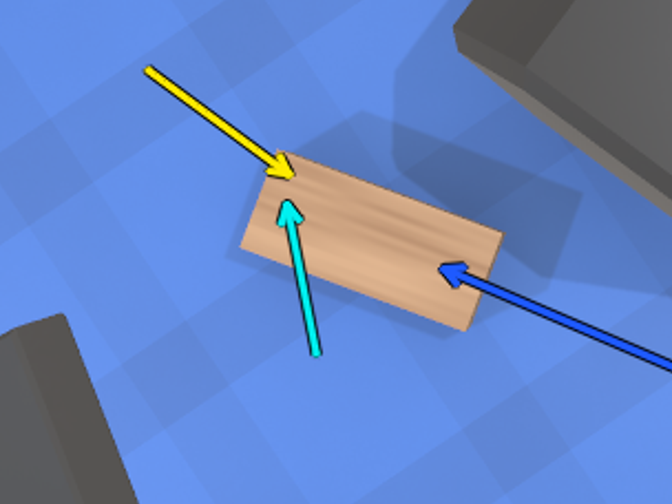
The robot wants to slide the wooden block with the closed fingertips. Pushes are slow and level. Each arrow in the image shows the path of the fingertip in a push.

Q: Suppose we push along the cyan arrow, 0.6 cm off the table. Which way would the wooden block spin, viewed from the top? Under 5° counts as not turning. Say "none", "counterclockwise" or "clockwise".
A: clockwise
